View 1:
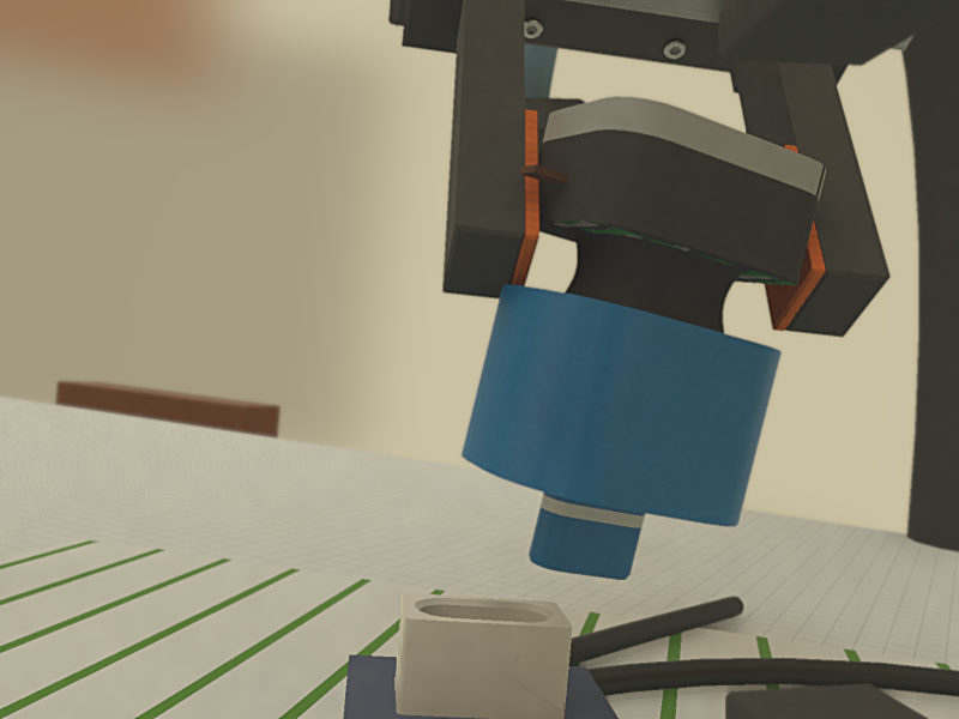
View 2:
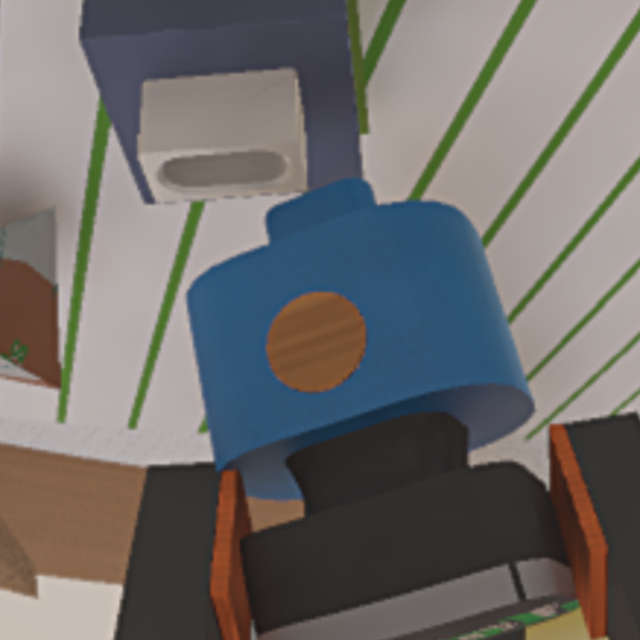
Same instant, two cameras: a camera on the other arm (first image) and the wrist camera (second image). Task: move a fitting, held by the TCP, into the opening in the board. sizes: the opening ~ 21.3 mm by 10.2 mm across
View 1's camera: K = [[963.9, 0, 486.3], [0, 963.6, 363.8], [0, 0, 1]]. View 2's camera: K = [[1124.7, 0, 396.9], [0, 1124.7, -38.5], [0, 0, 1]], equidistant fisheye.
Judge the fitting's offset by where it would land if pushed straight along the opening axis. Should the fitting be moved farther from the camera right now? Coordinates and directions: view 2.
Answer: Yes

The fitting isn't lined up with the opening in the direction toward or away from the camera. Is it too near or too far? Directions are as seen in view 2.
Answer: Too near

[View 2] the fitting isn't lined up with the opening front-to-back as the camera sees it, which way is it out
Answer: forward, toward the camera

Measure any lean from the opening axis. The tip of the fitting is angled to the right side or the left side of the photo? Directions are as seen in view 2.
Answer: It is angled to the left side.

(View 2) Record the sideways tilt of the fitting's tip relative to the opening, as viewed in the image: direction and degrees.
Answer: Left, 9°

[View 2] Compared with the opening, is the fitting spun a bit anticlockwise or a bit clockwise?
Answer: anticlockwise

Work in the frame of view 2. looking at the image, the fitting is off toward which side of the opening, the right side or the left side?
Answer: the right side

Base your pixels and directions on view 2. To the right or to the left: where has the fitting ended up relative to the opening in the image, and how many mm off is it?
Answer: To the right, 15.0 mm

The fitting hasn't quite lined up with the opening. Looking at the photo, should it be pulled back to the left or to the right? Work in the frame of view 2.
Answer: It should be pulled back to the left.

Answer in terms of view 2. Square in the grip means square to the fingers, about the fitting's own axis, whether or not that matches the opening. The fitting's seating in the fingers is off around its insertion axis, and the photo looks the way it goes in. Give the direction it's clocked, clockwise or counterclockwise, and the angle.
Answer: counterclockwise, 17°
